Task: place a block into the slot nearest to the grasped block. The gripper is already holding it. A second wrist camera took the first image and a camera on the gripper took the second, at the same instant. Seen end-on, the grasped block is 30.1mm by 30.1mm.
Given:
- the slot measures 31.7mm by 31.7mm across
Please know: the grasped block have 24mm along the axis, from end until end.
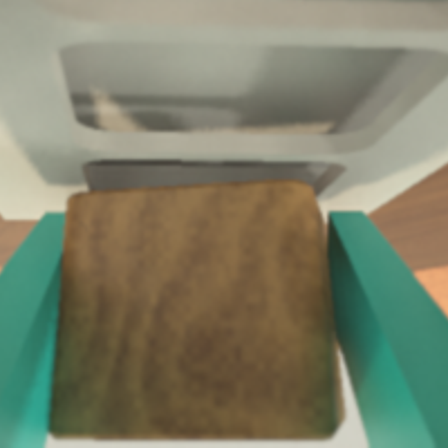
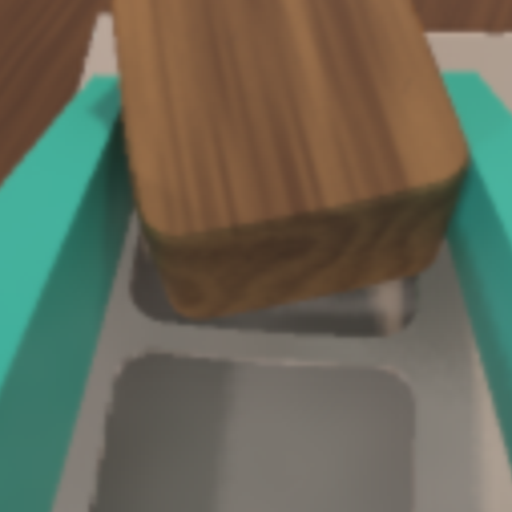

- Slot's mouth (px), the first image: (207, 188)
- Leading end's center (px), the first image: (205, 207)
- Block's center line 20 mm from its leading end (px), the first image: (209, 388)
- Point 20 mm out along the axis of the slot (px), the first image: (209, 367)
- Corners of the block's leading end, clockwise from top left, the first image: (63, 192), (304, 177), (322, 220), (133, 230)
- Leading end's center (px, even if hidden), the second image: (282, 183)
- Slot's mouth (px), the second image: (281, 206)
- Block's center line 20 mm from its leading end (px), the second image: (279, 96)
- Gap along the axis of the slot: 2.0 mm
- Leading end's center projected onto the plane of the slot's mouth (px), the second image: (282, 190)
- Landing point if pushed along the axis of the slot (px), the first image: (205, 191)
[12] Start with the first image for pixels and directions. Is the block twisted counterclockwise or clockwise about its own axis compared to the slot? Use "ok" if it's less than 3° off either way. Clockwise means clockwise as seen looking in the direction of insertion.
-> Counterclockwise
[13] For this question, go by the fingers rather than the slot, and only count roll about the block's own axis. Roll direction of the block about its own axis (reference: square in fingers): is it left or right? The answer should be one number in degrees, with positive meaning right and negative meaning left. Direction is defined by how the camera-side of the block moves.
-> -12
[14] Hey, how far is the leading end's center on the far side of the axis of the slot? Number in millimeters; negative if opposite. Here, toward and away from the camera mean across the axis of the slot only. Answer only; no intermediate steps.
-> 2.1
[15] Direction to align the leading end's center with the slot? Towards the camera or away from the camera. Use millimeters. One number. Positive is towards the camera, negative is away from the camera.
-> 2.1
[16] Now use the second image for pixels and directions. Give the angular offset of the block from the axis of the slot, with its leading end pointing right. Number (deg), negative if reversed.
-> 1
